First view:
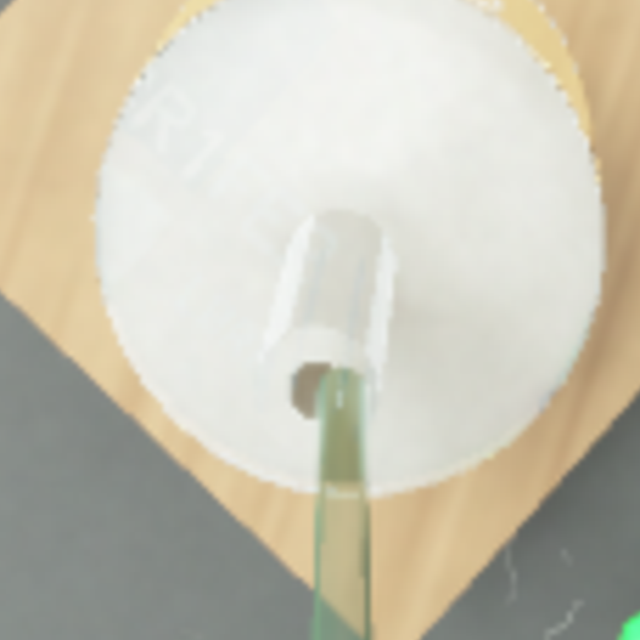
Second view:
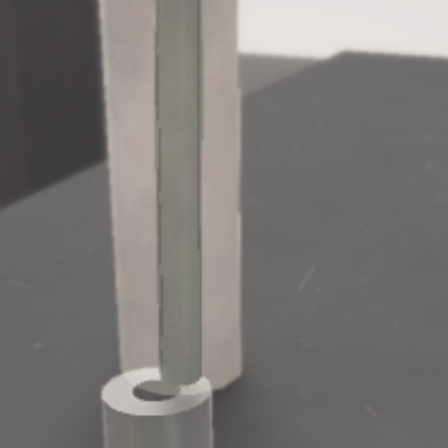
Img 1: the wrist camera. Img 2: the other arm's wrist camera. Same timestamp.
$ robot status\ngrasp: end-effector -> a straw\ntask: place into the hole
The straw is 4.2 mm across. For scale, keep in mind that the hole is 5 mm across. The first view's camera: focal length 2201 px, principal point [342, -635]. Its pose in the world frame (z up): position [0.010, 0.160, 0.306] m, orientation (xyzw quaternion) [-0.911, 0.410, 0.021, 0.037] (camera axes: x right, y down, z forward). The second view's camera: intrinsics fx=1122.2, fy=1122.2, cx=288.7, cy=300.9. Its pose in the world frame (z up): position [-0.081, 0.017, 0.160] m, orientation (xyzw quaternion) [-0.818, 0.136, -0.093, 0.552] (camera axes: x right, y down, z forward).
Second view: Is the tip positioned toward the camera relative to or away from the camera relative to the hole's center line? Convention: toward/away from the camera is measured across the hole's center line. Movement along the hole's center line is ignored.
toward

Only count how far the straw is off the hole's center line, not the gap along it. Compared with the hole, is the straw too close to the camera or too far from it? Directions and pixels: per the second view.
Too close

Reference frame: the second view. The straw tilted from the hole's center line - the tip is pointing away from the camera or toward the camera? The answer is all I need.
away

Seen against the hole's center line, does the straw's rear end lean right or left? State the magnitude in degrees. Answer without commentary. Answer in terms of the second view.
right, 2°

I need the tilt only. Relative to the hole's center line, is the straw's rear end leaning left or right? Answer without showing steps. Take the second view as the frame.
right

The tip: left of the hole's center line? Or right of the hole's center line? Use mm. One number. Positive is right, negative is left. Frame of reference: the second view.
+2.4
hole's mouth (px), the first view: [316, 390]
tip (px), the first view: [342, 390]
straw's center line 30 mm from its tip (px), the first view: [342, 581]
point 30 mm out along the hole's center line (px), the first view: [283, 557]
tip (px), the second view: [180, 375]
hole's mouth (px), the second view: [156, 390]
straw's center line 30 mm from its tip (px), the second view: [178, 82]
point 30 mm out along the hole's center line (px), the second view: [142, 96]
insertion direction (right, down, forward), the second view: [0.00, 0.93, 0.37]
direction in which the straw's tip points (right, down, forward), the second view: [-0.04, 0.90, 0.44]
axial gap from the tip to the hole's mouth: 1.9 mm
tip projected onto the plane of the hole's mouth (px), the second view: [181, 392]
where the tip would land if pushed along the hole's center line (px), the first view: [343, 381]
